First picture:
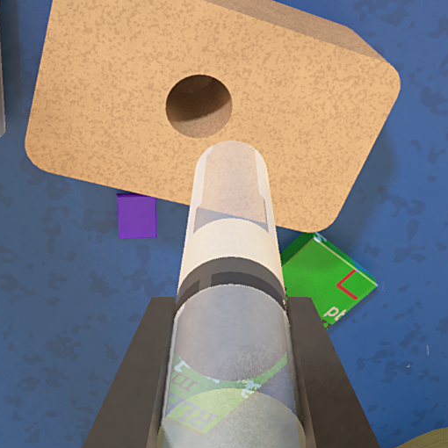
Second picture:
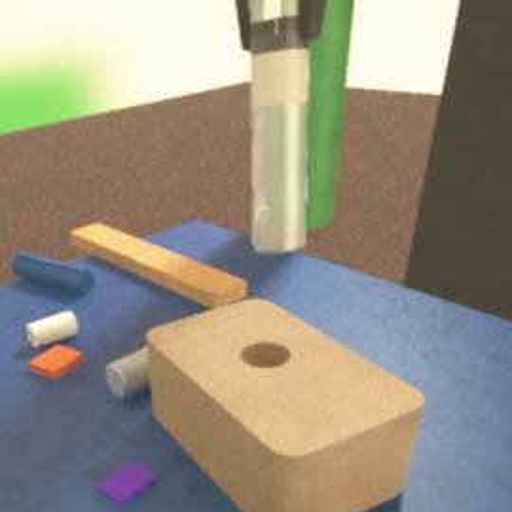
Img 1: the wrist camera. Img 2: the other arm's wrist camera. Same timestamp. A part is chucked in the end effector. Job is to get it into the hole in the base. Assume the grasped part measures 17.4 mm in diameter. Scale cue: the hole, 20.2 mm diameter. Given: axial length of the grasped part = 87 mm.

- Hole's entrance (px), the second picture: (265, 354)
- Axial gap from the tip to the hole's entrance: 43 mm
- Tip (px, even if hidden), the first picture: (231, 173)
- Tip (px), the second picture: (278, 248)
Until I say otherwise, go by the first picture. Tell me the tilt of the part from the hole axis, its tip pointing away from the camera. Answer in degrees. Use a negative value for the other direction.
+8.4
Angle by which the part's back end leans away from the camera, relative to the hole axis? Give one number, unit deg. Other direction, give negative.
-8.4
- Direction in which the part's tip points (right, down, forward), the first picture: [0.00, -0.45, 0.89]
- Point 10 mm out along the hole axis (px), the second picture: (266, 331)
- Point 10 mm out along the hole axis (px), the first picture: (202, 120)
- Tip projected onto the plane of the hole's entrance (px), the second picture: (272, 357)
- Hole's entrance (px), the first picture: (199, 107)
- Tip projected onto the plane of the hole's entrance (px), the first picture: (210, 106)
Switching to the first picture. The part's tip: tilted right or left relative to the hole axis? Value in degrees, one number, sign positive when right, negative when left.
+6.3
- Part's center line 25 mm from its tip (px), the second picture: (279, 169)
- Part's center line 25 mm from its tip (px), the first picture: (231, 218)
